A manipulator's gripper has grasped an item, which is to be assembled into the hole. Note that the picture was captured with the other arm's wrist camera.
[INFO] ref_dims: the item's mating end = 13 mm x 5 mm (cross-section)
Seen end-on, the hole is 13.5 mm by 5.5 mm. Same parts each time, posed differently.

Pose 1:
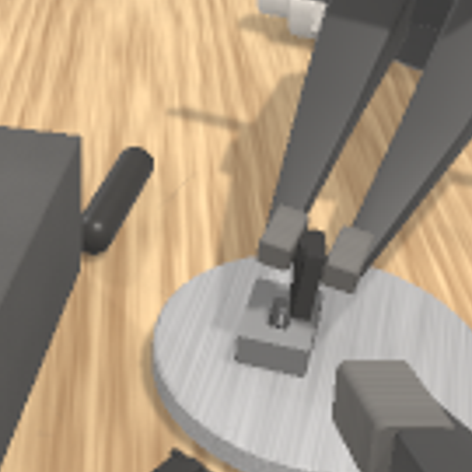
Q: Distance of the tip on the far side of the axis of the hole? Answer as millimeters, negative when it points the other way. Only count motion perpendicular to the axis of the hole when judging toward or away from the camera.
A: 3

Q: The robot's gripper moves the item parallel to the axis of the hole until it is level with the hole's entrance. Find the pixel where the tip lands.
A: (298,309)

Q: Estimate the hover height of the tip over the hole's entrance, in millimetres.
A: 1 mm

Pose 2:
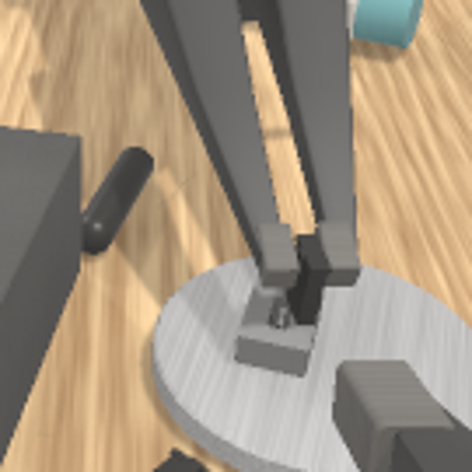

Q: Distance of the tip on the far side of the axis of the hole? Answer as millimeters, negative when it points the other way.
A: 2

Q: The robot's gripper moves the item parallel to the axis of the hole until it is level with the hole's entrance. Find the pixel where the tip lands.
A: (298,311)

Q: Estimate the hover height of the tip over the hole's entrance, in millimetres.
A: 1 mm

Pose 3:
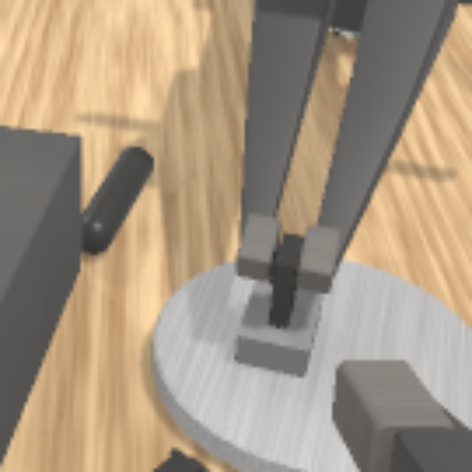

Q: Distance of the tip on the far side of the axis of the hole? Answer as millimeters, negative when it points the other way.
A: 0

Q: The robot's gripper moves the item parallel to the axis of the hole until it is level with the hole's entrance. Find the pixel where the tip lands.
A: (281,312)

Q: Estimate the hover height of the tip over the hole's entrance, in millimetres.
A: 1 mm

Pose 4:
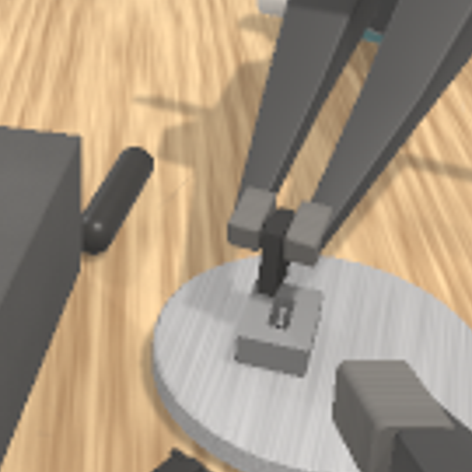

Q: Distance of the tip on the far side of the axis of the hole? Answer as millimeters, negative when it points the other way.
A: 11

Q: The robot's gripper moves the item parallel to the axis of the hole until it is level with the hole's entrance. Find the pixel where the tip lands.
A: (272,286)

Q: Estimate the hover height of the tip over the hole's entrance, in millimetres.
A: 1 mm

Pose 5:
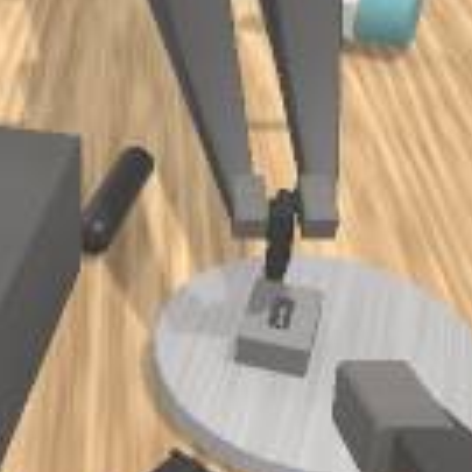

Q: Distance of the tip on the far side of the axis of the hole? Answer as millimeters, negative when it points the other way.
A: 5

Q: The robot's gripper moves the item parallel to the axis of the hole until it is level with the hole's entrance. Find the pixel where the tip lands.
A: (273,301)

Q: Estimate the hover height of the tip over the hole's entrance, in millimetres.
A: 11 mm

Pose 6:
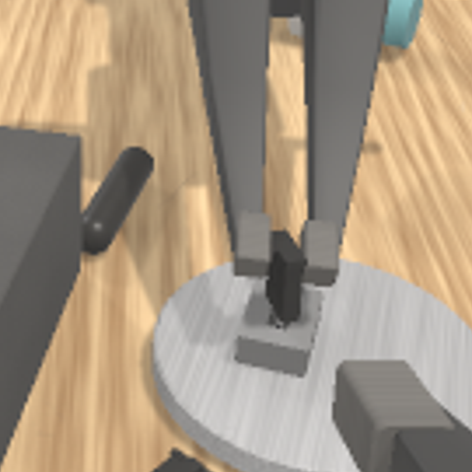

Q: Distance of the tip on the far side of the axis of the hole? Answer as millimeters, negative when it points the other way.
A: 0

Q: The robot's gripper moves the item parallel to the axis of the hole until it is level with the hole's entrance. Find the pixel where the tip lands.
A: (281,312)

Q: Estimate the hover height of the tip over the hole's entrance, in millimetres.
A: 1 mm

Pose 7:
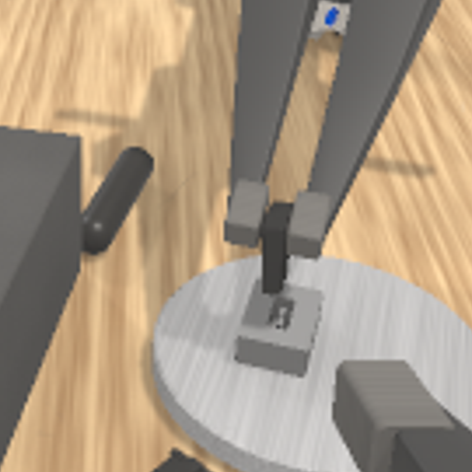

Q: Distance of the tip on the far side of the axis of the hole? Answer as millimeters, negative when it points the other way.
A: -1

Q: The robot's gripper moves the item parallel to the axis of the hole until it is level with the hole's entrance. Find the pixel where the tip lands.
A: (271,313)

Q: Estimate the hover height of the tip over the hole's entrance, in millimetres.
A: 10 mm

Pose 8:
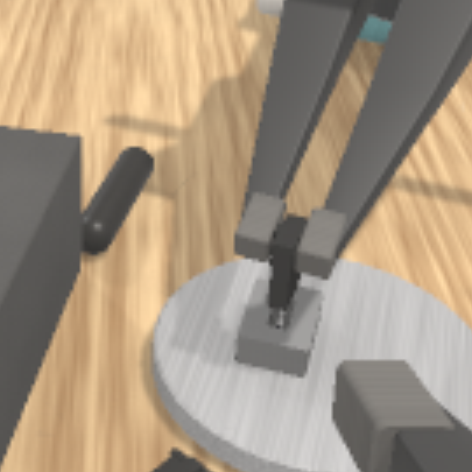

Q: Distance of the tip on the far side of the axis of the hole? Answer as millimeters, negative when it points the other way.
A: -5

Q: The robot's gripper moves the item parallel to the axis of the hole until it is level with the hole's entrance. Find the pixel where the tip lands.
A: (279,325)

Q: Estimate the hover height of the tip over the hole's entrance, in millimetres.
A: 10 mm
